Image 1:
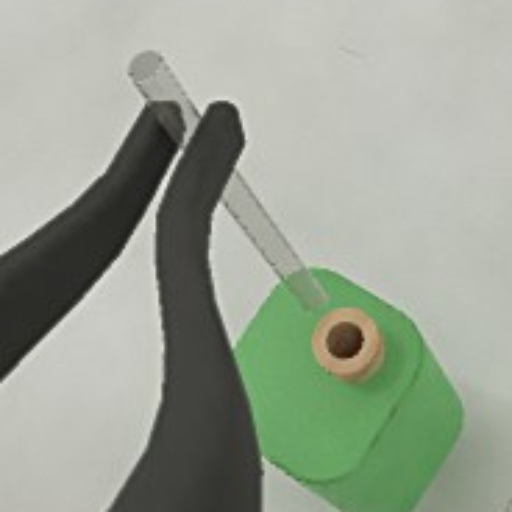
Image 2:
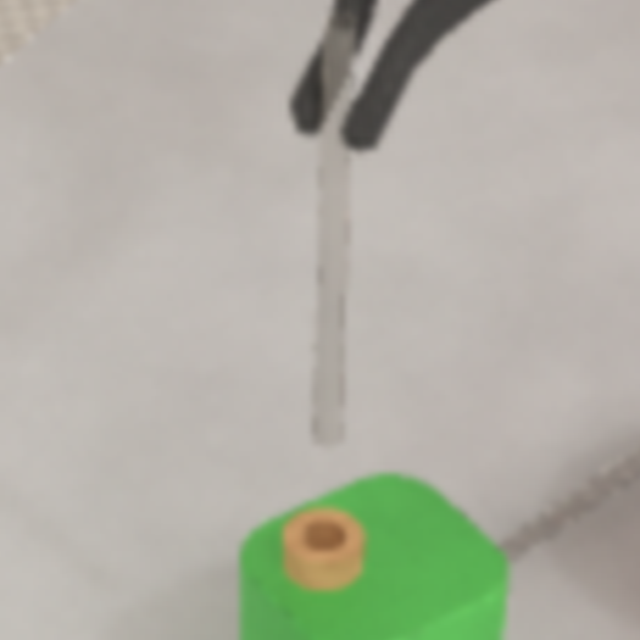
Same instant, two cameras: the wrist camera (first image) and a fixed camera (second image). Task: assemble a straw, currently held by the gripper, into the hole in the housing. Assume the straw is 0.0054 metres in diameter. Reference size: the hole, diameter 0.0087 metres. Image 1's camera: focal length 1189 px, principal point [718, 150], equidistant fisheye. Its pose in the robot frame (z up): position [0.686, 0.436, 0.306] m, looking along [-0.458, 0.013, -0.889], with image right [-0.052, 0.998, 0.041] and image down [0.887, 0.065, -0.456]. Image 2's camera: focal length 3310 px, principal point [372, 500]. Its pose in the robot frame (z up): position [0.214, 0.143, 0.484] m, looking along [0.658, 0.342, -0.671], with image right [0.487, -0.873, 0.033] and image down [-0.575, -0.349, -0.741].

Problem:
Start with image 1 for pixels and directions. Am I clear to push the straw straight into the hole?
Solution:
Yes. It's lined up and straight, so slide it straight in.
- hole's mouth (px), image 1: [344, 340]
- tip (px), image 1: [315, 302]
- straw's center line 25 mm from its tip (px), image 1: [279, 254]
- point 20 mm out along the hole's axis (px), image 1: [320, 309]
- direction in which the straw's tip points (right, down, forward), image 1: [-0.04, 0.46, 0.89]
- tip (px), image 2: [326, 438]
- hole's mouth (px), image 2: [323, 535]
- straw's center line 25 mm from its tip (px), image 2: [330, 331]
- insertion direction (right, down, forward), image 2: [-0.03, 0.74, 0.67]
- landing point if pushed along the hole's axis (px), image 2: [323, 535]
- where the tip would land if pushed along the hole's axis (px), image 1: [344, 340]
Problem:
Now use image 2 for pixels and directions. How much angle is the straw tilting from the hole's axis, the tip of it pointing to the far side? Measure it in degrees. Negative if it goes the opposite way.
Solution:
0
